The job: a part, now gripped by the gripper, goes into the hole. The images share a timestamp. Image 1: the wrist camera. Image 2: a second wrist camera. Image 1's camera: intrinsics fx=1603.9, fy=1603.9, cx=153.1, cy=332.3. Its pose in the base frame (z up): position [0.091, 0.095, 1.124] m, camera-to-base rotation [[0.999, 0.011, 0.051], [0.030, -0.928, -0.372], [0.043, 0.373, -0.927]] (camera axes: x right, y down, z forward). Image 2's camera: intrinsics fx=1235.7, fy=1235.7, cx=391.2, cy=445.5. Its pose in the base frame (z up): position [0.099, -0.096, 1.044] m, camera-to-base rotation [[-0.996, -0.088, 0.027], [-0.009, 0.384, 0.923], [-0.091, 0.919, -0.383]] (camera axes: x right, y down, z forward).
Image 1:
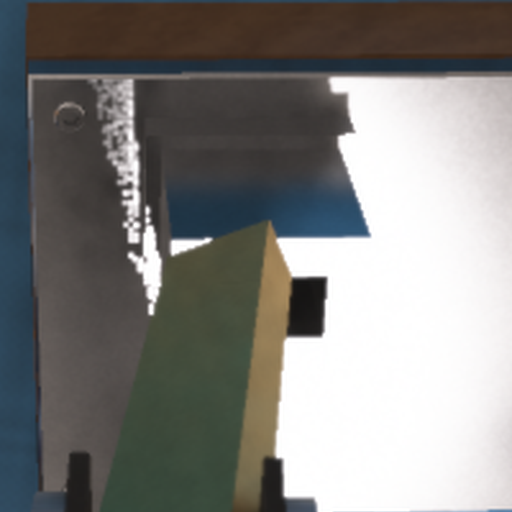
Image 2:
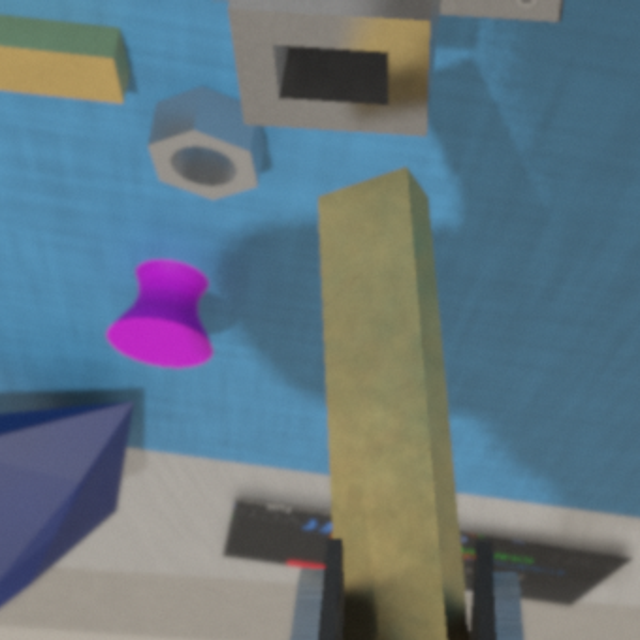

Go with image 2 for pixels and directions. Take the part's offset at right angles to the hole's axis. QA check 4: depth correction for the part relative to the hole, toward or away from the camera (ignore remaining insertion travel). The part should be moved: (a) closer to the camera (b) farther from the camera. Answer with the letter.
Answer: a
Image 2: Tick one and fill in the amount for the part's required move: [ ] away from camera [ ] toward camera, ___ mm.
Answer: Toward camera, 9.9 mm
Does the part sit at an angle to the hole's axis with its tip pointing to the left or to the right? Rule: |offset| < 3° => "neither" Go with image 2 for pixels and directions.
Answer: Left
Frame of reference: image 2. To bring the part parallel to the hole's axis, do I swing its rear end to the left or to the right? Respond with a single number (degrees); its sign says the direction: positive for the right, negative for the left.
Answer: -9
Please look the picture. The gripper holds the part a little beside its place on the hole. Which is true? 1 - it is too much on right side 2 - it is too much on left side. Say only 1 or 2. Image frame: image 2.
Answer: 1
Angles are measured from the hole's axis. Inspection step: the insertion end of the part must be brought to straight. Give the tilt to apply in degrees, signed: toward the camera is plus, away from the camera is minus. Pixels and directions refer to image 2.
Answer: -3°
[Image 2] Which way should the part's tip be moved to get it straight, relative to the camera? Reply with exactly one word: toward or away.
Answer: away
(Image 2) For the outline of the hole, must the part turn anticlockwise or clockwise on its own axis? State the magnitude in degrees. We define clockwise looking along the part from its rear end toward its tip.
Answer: Clockwise, 24°
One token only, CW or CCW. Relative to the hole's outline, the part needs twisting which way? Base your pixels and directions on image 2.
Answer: CW
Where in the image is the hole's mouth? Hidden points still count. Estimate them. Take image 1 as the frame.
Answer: (268, 307)
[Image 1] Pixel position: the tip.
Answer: (229, 264)
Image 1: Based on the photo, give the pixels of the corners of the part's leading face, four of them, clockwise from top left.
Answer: (167, 255), (269, 219), (291, 273), (191, 308)
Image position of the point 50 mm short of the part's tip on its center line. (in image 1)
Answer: (188, 498)
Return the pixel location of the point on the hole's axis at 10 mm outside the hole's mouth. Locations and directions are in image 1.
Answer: (277, 350)
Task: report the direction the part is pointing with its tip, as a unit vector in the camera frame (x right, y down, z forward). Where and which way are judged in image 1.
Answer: [0.11, -0.43, 0.90]
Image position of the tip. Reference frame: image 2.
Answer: (373, 196)
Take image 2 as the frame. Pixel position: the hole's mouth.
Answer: (332, 75)
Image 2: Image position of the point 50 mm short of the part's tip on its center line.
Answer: (398, 568)
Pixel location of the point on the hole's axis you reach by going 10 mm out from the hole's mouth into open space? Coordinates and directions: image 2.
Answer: (322, 134)
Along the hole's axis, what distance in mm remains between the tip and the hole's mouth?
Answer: 9.3 mm
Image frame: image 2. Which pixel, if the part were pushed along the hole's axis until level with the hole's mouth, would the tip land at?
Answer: (380, 142)
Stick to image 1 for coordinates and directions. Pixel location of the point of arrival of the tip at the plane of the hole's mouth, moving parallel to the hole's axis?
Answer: (222, 227)
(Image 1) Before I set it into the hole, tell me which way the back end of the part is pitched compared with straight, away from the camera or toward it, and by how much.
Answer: Toward the camera by 6°
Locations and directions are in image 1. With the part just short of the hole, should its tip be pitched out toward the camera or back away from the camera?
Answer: Out toward the camera
